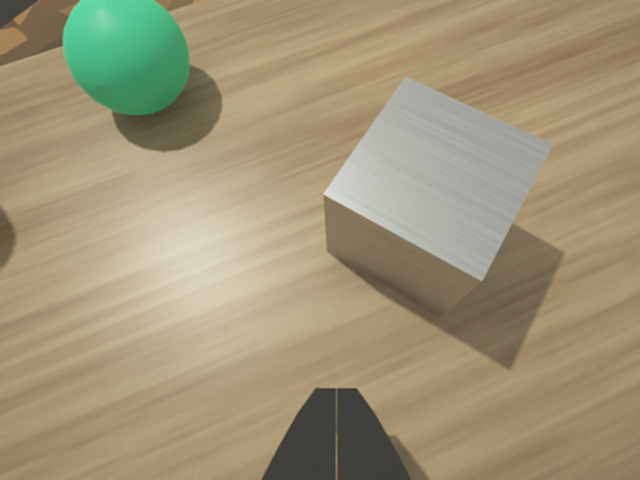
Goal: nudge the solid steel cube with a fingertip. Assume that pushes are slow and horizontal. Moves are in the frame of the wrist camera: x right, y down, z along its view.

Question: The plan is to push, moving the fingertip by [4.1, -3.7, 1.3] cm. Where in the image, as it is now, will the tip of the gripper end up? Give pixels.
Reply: [484, 254]

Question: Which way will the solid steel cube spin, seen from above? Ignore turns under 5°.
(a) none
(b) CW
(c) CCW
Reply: c

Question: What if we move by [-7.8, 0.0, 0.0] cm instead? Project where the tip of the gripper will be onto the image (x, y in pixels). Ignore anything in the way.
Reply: [13, 411]
